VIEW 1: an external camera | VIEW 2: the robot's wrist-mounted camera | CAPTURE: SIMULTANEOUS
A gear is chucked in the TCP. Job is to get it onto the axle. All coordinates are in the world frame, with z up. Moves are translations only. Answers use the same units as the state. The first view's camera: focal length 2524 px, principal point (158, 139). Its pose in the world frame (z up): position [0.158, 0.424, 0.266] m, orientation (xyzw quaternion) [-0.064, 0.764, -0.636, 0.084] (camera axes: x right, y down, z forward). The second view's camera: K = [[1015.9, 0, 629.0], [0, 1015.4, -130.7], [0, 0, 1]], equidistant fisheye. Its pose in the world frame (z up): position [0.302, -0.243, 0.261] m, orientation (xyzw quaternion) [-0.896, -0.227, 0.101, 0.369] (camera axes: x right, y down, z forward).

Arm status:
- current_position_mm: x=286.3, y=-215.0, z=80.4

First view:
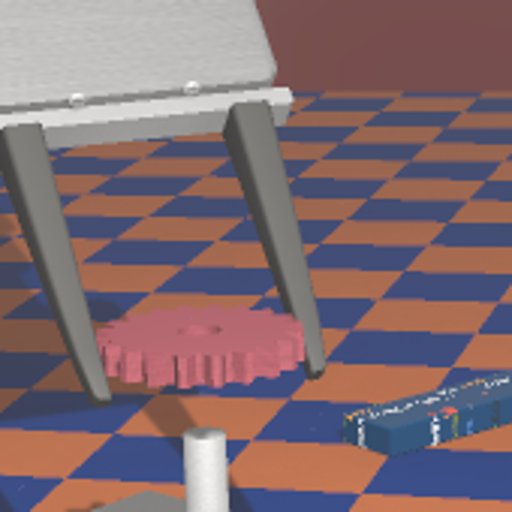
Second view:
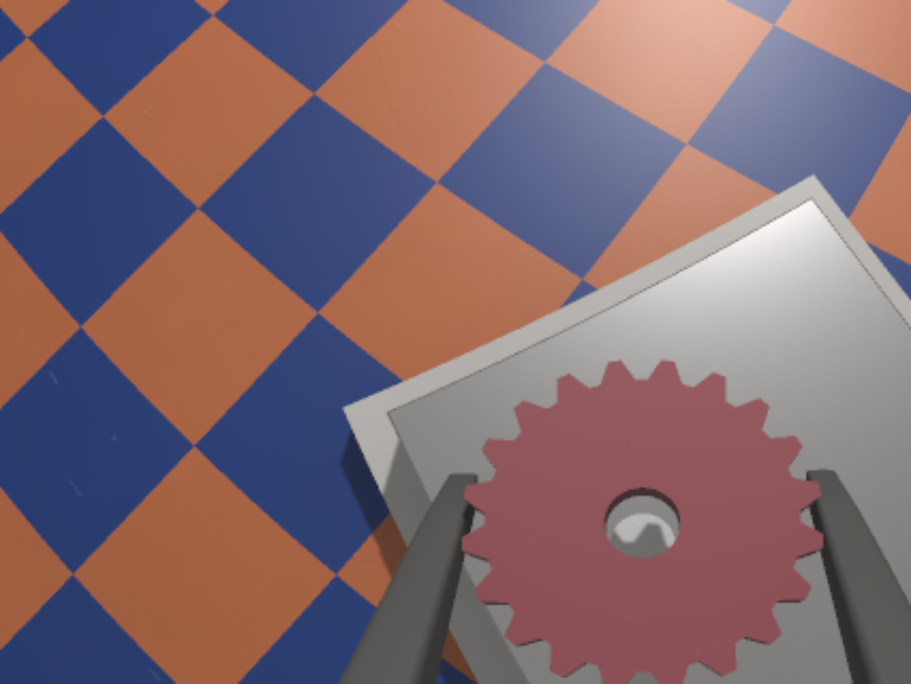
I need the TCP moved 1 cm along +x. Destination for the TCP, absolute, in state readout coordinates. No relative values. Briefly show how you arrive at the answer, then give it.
Now at x=286.3, y=-215.0, z=80.4
Move by x=10.0, y=0.0, z=0.0
x: 286.3 + 10.0 = 296.3
y: -215.0 + 0.0 = -215.0
z: 80.4 + 0.0 = 80.4
Answer: x=296.3, y=-215.0, z=80.4
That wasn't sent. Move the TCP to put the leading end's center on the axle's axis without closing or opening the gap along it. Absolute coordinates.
x=286.3, y=-214.9, z=80.4
